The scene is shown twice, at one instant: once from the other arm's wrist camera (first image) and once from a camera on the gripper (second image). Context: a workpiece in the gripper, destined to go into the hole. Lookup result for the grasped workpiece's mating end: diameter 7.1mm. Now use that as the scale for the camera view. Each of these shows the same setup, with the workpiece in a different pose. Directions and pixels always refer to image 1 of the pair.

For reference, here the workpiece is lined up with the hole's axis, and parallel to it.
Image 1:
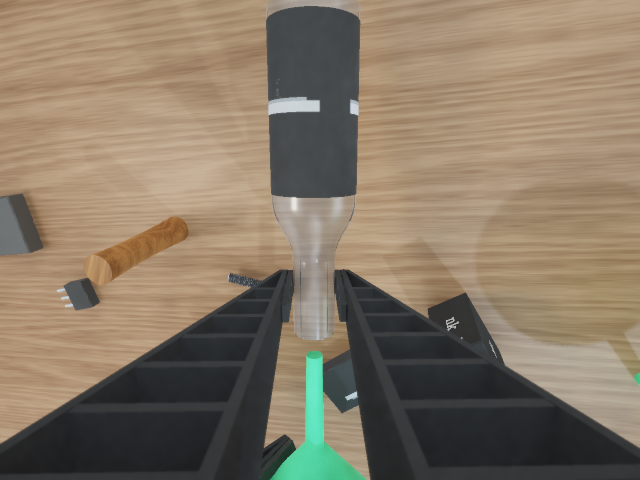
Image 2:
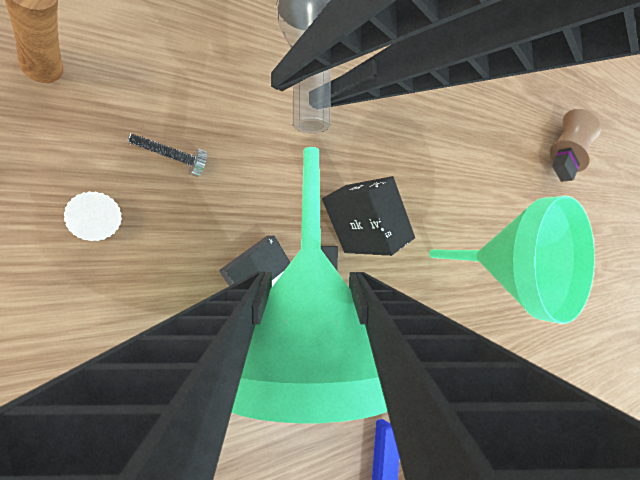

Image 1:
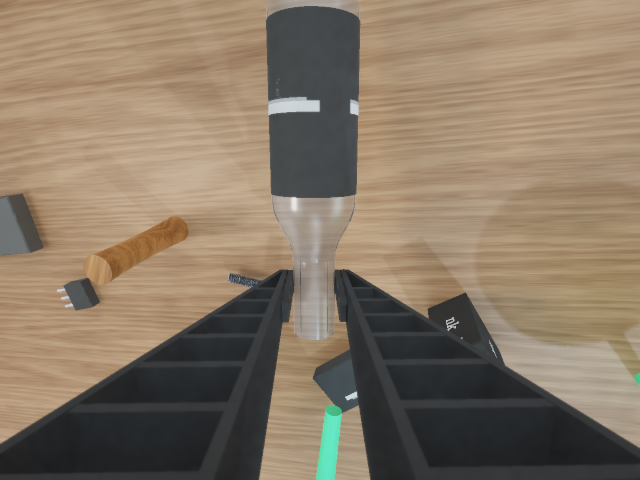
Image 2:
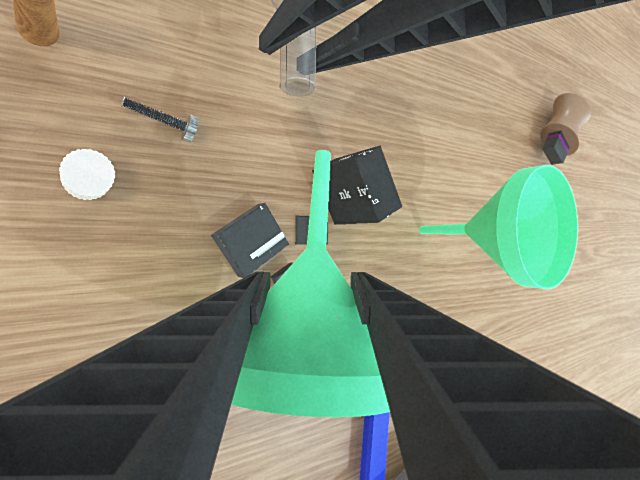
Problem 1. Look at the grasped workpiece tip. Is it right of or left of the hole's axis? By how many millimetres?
6.8 mm right
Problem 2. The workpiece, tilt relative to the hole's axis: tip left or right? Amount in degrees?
6° right
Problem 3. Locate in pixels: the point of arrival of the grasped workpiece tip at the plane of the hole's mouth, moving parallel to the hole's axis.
(334, 341)

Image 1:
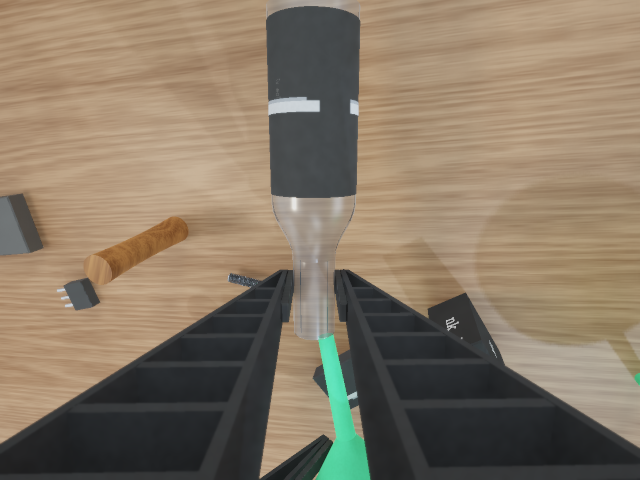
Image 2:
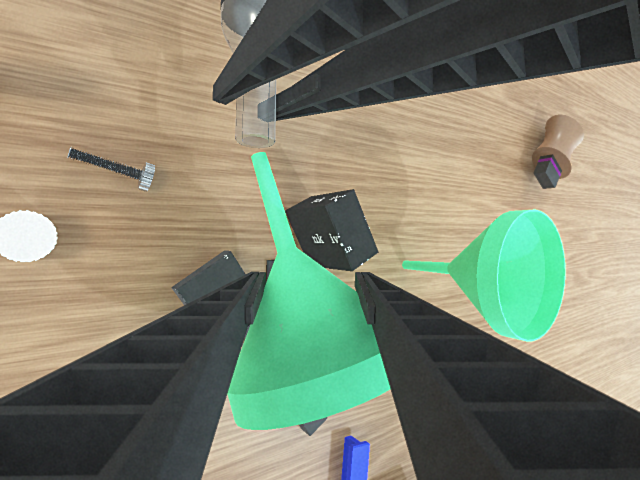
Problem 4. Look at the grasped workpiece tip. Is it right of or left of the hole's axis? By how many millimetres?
4.0 mm right
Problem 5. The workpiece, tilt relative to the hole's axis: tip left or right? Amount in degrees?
12° left
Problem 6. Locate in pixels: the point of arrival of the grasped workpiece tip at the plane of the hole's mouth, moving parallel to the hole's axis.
(325, 326)

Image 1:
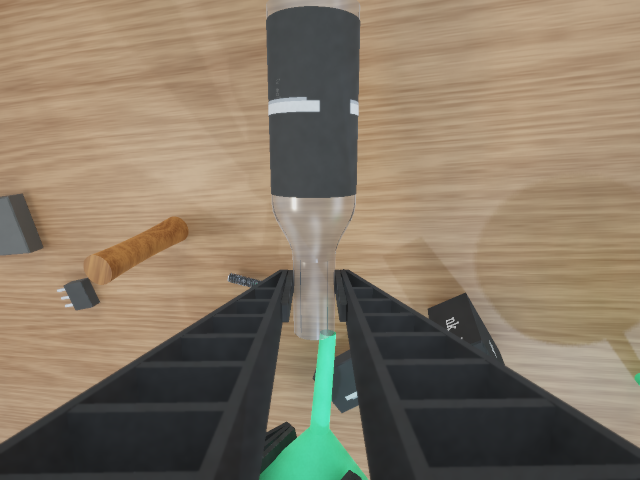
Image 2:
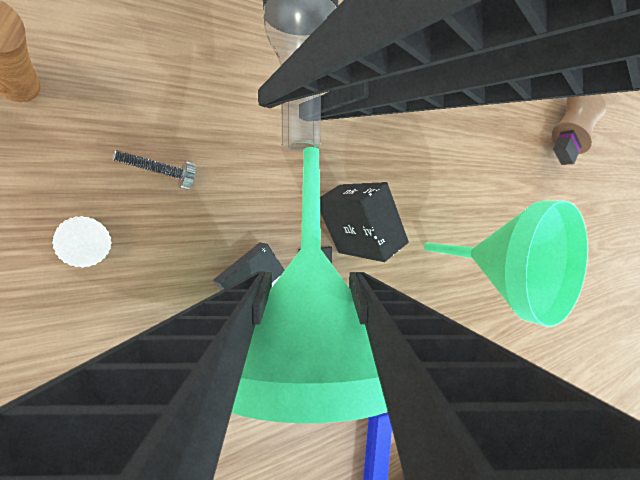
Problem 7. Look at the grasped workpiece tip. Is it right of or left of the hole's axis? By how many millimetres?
4.8 mm right
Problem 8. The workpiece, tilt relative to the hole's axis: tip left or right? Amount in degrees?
5° right
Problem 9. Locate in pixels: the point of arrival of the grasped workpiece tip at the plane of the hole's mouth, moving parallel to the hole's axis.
(328, 331)

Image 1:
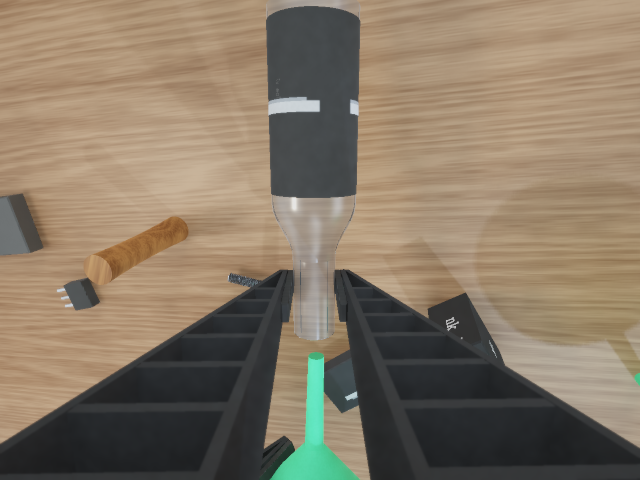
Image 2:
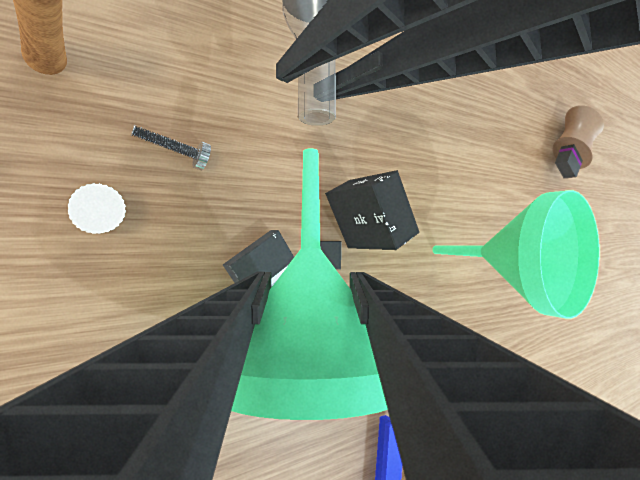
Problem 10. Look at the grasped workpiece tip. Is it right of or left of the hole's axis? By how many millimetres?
0.7 mm right
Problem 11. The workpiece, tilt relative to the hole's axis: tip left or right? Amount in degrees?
1° right
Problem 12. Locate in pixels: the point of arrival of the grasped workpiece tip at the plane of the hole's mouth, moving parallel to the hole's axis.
(316, 326)

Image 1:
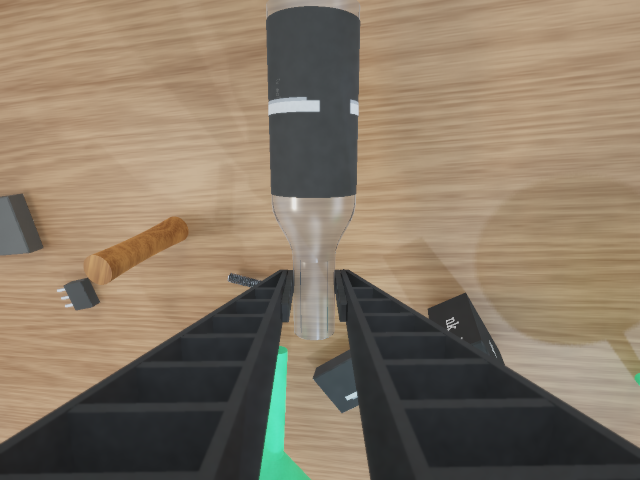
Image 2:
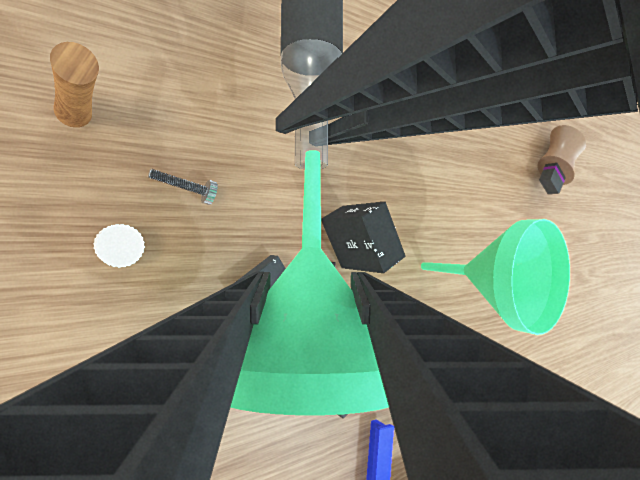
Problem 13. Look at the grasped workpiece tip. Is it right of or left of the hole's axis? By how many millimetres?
11.9 mm left
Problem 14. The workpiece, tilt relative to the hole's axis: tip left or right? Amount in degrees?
4° right
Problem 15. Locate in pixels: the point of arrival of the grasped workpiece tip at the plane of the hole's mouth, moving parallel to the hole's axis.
(278, 348)
